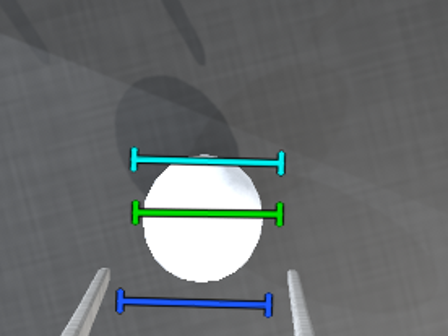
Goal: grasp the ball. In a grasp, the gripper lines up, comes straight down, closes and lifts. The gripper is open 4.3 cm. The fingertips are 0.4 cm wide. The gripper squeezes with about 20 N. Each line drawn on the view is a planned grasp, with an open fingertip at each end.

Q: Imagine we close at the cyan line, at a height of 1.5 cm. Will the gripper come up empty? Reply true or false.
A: true
